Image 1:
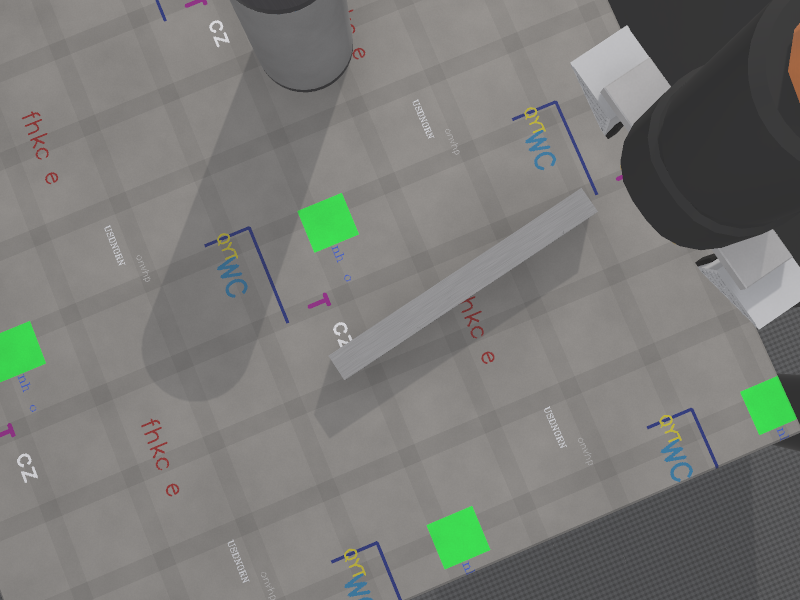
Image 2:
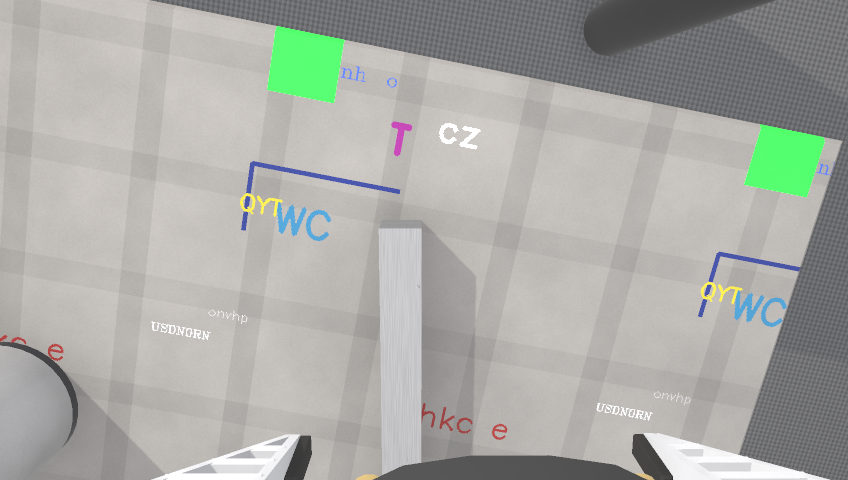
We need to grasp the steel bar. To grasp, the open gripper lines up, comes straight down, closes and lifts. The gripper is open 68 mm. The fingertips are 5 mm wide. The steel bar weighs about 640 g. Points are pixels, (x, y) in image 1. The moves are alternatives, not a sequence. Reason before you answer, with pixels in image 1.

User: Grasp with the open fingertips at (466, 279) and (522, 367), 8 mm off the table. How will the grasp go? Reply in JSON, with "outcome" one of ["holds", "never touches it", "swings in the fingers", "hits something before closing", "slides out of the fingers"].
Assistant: Way in: a finger hits the steel bar at (465, 278).
Answer: {"outcome": "hits something before closing"}

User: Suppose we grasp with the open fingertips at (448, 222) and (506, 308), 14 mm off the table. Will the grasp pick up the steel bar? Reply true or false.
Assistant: Way in: clear.
The fingers overlap it by 9 mm from their tips.
Width at the pads: 18 mm
Once gripped, the pads press on it head-on.
Weight: about 640 g
Center of mass: (462, 284), 15 mm horizontally from the middle of where it's gripped
The pads can hold that.
Answer: true

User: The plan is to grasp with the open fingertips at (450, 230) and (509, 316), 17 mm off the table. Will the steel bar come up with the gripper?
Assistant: Way in: clear.
The fingers overlap it by 6 mm from their tips.
Width at the pads: 18 mm
Once gripped, the pads press on it head-on.
Weight: about 640 g
Center of mass: (462, 284), 13 mm horizontally from the middle of where it's gripped
The pads can hold that.
Answer: Yes.

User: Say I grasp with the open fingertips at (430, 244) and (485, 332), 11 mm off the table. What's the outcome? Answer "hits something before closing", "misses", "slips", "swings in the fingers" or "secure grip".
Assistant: Way in: clear.
The fingers overlap it by 12 mm from their tips.
Width at the pads: 18 mm
Once gripped, the pads press on it head-on.
Weight: about 640 g
Center of mass: (462, 284), 4 mm horizontally from the middle of where it's gripped
The pads can hold that.
Answer: secure grip

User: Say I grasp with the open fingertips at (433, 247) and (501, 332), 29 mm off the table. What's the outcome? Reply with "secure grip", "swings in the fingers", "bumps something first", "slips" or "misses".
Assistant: Way in: clear.
Between the pads: nothing. They close 6 mm short of it.
Answer: misses
